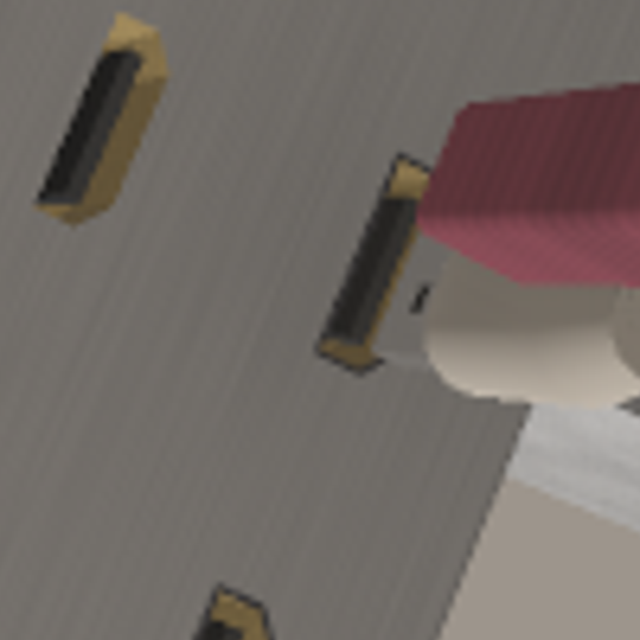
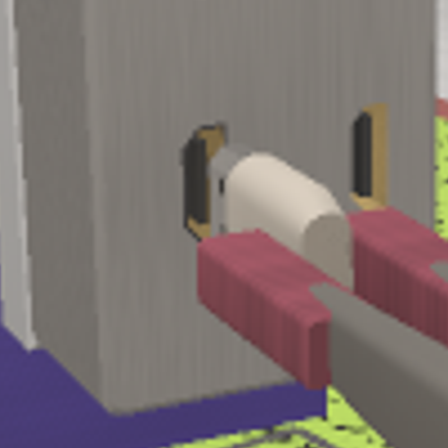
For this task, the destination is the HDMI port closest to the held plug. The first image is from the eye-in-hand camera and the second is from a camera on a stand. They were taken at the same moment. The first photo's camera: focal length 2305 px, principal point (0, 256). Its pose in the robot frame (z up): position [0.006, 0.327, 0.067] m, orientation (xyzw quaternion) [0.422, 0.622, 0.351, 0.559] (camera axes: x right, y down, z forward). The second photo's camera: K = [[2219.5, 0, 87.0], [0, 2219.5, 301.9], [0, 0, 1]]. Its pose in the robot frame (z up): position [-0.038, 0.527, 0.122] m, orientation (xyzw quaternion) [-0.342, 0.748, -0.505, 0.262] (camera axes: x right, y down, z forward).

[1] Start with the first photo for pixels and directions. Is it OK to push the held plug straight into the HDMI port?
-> Yes. It's lined up and straight, so guide it straight in.
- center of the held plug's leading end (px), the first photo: (434, 270)
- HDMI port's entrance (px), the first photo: (391, 269)
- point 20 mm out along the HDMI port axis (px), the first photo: (542, 271)
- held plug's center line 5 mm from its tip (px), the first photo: (471, 271)
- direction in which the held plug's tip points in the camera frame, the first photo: [-0.31, 0.00, 0.95]
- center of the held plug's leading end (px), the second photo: (225, 197)
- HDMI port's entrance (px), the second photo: (205, 185)
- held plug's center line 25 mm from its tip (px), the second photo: (313, 257)
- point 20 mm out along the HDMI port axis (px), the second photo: (271, 229)
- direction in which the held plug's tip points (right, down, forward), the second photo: [-0.35, -0.32, 0.88]
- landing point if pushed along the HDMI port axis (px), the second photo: (205, 184)
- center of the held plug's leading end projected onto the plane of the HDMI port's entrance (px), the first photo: (390, 270)
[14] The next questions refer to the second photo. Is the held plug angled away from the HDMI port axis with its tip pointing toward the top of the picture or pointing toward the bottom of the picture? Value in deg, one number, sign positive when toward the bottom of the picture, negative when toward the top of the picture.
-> 0
